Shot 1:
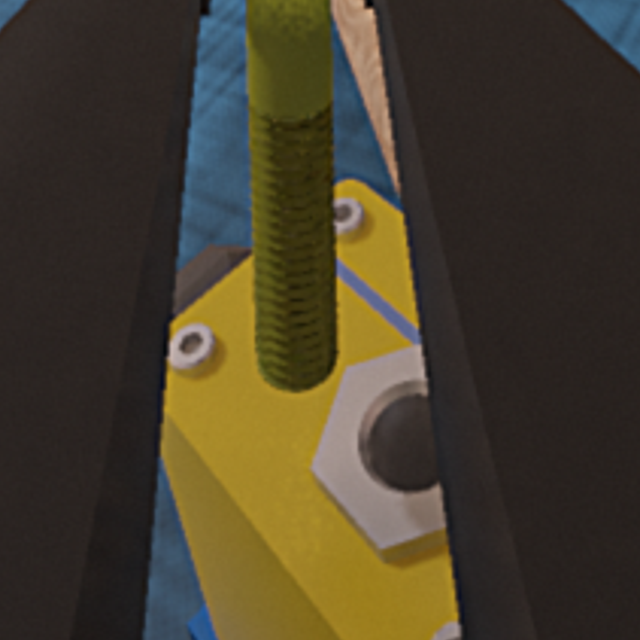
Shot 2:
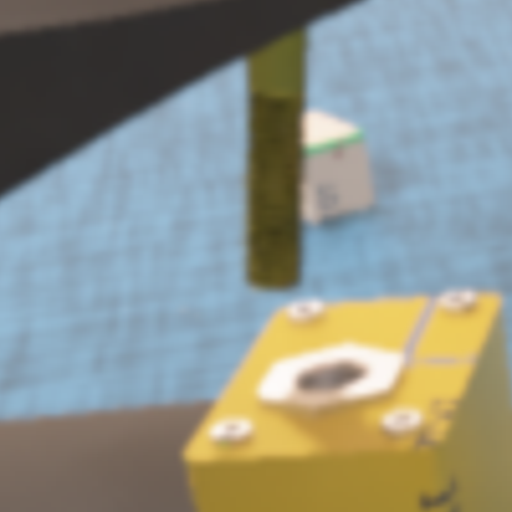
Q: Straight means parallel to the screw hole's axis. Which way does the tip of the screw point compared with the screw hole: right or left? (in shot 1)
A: Left

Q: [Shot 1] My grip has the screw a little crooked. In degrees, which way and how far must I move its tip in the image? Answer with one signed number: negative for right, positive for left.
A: -11.4°

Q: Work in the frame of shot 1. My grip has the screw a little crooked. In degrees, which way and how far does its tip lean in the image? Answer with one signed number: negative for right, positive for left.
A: 11.4°

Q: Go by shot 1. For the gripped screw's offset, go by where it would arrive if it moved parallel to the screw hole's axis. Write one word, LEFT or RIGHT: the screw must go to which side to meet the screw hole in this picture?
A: RIGHT

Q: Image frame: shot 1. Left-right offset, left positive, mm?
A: 8.8 mm

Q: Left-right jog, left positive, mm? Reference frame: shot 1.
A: -8.8 mm

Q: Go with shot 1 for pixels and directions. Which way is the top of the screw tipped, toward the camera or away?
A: away

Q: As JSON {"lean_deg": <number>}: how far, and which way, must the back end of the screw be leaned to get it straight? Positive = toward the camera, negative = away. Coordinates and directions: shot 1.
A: {"lean_deg": 3.1}

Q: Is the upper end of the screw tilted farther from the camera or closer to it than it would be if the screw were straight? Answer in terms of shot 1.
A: farther
